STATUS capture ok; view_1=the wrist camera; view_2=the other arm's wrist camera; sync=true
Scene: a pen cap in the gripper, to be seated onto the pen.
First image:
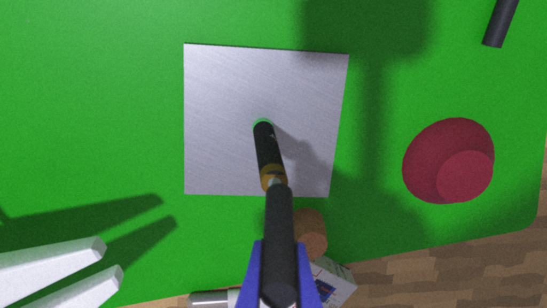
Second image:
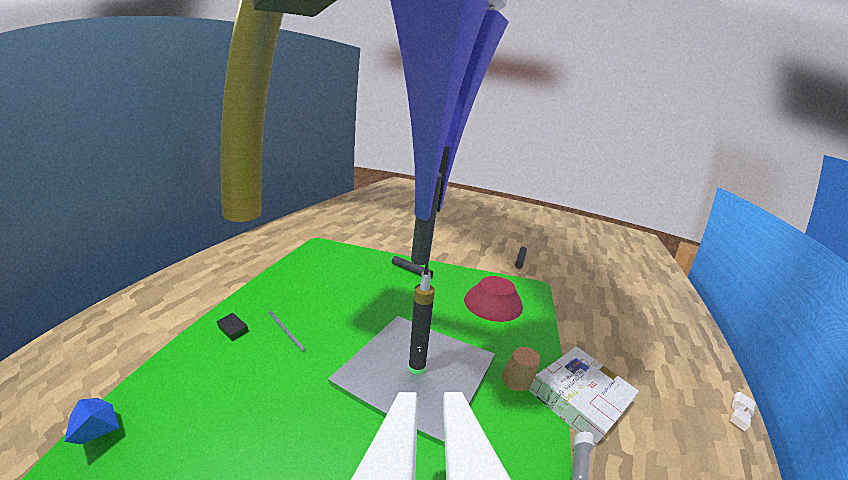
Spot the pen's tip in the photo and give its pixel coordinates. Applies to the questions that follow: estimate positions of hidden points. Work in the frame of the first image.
(278, 203)
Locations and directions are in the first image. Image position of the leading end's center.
(279, 194)
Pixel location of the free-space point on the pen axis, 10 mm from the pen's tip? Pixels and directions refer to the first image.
(281, 215)
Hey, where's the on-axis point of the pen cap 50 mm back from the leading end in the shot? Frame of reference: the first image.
(278, 281)
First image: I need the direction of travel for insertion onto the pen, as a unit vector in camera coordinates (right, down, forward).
[-0.10, -0.40, 0.91]
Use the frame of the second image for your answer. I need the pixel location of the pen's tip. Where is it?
(427, 263)
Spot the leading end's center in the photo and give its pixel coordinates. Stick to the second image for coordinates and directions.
(420, 259)
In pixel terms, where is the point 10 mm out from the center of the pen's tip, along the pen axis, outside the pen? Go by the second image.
(428, 248)
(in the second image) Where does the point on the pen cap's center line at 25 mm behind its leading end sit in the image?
(424, 224)
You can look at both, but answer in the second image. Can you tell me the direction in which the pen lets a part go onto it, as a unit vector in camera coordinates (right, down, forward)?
[-0.08, 0.91, 0.40]
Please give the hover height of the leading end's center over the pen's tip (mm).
0.9 mm
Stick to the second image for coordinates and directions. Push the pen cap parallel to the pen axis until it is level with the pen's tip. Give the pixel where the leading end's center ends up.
(419, 261)
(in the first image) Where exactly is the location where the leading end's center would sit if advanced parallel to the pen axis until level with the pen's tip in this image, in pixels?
(278, 193)
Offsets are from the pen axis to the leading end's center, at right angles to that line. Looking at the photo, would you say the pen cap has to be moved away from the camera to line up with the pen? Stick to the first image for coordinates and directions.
Yes
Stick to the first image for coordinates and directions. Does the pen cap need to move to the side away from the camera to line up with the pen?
Yes
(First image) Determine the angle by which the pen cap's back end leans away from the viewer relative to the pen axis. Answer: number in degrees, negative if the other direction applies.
+4
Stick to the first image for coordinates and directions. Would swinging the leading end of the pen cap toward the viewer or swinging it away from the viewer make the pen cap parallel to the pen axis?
Away
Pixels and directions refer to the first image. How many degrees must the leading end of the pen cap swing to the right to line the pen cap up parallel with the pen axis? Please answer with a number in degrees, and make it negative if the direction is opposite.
-7
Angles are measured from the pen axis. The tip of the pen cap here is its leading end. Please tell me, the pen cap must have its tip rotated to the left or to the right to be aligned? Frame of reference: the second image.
To the right.
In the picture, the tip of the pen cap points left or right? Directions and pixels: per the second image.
left
